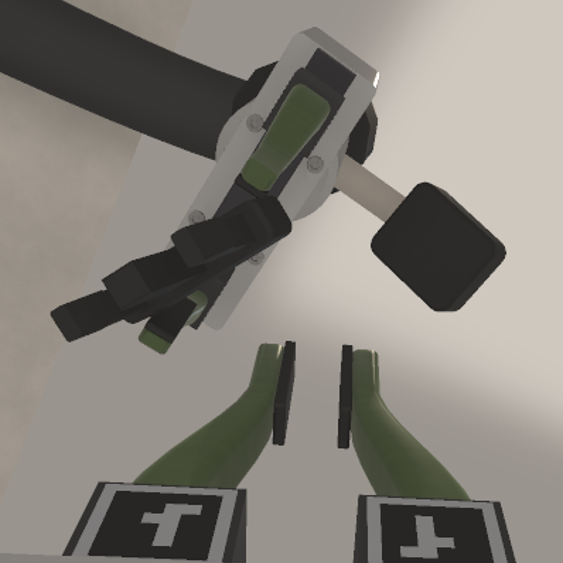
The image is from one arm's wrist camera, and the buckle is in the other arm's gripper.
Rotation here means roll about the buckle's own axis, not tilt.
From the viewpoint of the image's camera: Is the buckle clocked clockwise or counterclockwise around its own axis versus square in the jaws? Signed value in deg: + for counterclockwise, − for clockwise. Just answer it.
-24
